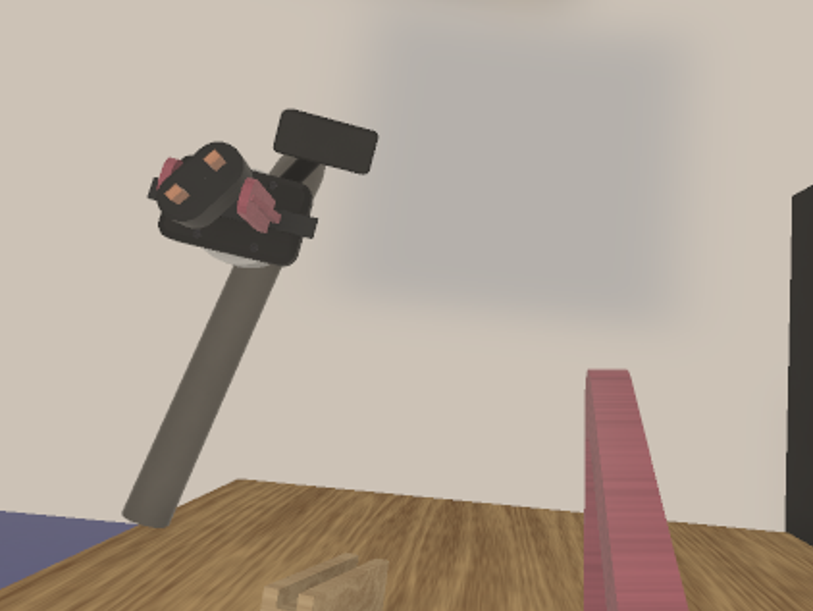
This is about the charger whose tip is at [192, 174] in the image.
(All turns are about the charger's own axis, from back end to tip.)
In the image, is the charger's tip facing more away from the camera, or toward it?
toward

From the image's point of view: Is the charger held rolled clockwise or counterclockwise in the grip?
clockwise

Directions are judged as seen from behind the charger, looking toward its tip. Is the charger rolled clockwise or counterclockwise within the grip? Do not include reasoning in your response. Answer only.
counterclockwise

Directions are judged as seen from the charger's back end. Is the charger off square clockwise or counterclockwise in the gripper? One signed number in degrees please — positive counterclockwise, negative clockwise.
+30
